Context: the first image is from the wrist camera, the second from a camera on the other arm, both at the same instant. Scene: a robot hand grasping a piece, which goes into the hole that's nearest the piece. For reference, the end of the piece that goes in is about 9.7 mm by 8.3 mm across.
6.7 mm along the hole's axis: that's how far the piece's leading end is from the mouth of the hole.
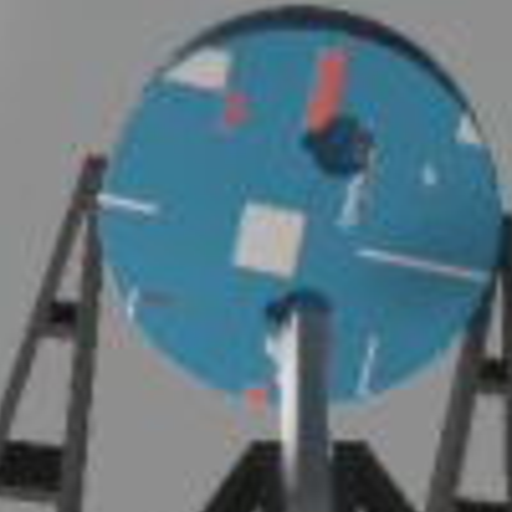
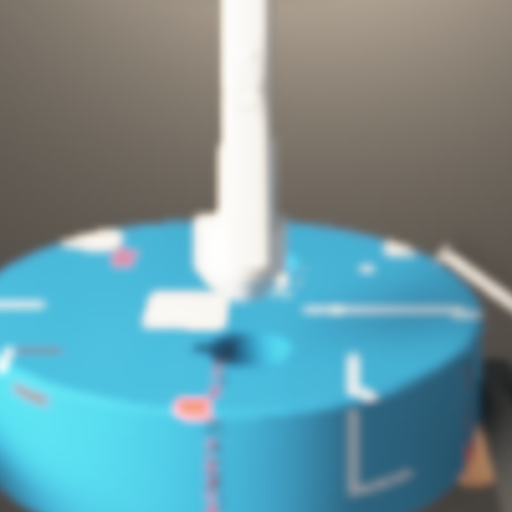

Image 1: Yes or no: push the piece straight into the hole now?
Yes. It's lined up and straight, so push it straight in.
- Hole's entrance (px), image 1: (303, 316)
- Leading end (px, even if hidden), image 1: (304, 333)
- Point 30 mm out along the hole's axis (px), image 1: (303, 398)
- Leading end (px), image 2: (248, 292)
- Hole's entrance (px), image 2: (248, 349)
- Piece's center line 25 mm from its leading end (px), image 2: (248, 67)
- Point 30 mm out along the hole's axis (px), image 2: (248, 83)
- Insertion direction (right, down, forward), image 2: [0.01, 0.94, 0.34]
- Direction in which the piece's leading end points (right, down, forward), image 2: [0.01, 0.94, 0.34]
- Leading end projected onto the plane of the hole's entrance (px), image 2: (248, 349)
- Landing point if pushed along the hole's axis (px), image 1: (303, 316)
